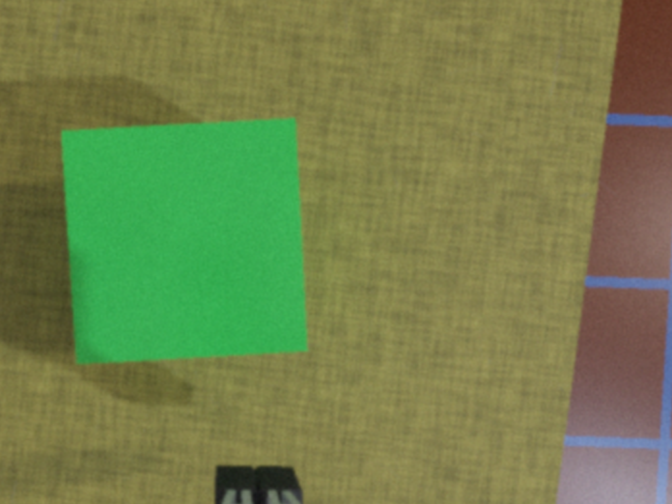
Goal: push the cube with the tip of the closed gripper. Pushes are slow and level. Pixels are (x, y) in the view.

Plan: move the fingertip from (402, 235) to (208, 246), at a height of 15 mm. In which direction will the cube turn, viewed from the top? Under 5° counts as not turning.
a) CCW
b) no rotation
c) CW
b

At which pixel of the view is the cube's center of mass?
(191, 248)

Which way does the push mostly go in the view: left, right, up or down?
left
